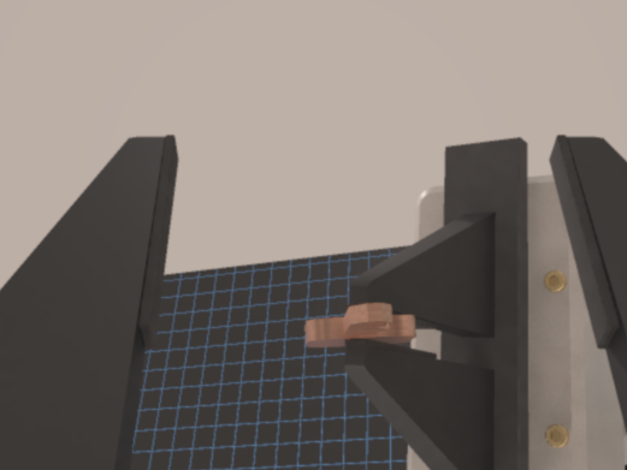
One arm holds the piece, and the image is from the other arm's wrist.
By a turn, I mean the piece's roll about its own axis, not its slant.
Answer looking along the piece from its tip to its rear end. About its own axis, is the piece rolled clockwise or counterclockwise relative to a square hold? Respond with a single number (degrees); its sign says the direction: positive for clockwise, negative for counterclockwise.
-6.4
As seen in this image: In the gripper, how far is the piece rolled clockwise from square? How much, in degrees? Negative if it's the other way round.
-6.4
